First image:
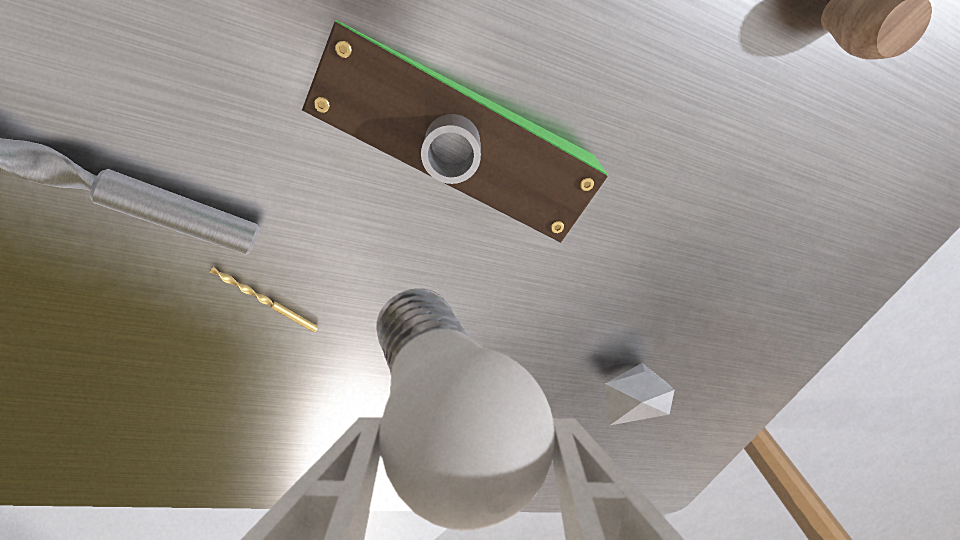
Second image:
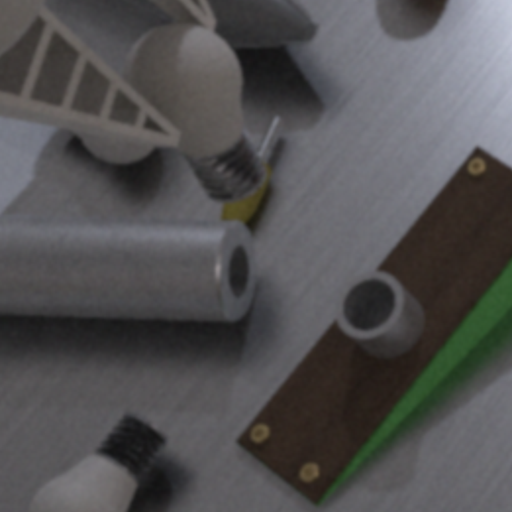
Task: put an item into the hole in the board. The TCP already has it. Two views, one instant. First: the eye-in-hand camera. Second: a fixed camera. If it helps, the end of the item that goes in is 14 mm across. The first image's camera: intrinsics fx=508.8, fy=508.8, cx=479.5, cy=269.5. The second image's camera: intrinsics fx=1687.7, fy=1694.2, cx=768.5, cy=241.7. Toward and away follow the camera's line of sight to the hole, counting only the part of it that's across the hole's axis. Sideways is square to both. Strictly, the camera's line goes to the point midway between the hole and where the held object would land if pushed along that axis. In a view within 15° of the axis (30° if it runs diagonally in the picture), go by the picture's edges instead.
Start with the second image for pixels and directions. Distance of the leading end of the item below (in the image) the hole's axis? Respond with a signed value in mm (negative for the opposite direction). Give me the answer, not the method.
0.5
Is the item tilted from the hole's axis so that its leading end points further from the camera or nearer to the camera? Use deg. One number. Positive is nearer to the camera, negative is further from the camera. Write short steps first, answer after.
Leading end at (236,182)
30 mm back along its center line: (180,75)
If it were straight, that would be at (167,117)
The difference has a component of 27.2 px further from the camera
At about 3.96 px/mm, that's 27.2 / 3.96 = 6.9 mm
Its tail end leans asin(6.9 / 30) = 13° that way, so its leading end points nearer to the camera
=> 13
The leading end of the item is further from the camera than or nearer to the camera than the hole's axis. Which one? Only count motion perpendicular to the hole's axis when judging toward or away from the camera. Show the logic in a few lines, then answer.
The second image: leading end at (236,182), hole at (369,304)
The first image: leading end at (413,320), hole at (450,155)
Let g be the gap along the axis, d the offset away from the second image's camera, and s the offset downward in the second image
s ≈ 0.5 mm
In the second image it looks 38.3 mm out along the axis: 0.53 g + 0.85 d = 38.3
In the first image it looks 29.5 mm out along the axis: 0.3 g - 0.85 d - 0.43 s = 29.5
Solving: g = 81.9 mm, d = -6.0 mm
=> nearer
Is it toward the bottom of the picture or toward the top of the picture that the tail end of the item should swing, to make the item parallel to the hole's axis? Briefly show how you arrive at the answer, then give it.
Leading end at (236,182)
30 mm back along its center line: (180,75)
If it were straight, that would be at (167,117)
The difference has a component of 39.6 px toward the top of the picture
At about 5.08 px/mm, that's 39.6 / 5.08 = 7.8 mm
Its tail end leans asin(7.8 / 30) = 15° that way, so its leading end points toward the bottom of the picture
=> down
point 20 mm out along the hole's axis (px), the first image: (448,177)
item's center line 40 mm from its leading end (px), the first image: (500,502)
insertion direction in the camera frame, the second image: [0.17, 0.40, 0.90]
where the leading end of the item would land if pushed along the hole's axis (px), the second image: (381,319)
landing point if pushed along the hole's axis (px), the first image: (439,169)
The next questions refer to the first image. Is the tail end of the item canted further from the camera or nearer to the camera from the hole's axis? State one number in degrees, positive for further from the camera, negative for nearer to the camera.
-6
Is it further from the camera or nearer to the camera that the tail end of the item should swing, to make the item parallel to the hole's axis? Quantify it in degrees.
further, 6°
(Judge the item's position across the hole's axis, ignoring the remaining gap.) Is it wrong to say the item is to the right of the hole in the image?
Yes
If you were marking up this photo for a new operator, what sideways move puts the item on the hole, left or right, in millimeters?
Right, 2.9 mm
